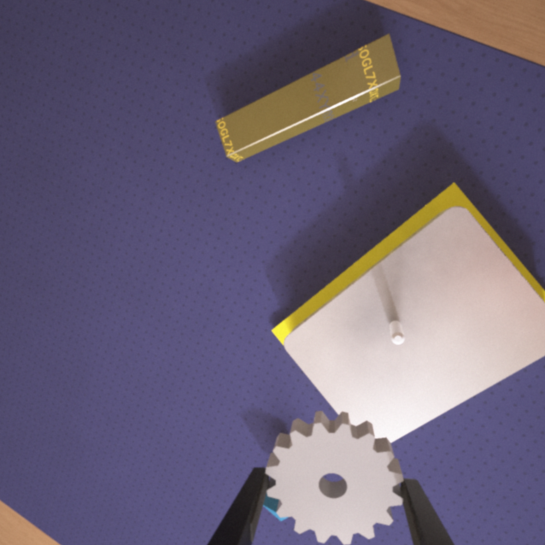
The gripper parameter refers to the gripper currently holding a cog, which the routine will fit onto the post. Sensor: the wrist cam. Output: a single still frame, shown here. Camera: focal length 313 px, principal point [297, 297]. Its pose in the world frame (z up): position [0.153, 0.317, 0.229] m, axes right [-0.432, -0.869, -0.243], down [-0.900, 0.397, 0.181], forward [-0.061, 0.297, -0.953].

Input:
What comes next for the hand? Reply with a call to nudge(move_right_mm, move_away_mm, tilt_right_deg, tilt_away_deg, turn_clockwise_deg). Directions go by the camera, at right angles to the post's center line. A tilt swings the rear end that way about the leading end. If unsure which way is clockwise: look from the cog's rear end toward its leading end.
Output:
nudge(25.4, -23.8, -7, 1, 0)
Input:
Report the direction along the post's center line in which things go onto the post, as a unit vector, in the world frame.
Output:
[0.00, 0.00, -1.00]
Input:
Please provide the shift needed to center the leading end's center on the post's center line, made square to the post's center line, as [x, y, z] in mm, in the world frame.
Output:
[10.7, -33.1, 0.0]
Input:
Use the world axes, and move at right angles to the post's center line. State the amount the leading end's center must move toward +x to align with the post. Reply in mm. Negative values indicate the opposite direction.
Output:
+10.7
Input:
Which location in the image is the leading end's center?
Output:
[333, 469]
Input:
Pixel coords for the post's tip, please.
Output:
[398, 339]
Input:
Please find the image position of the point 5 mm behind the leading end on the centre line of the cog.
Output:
[332, 480]
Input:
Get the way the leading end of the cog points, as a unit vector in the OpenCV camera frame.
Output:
[0.12, -0.17, 0.98]
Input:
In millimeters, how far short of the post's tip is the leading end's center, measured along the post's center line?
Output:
77.7 mm
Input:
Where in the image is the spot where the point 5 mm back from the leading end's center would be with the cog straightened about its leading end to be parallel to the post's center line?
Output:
[330, 480]
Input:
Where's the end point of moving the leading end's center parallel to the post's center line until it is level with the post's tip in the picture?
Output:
[350, 375]
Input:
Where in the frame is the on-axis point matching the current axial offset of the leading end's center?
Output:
[414, 415]
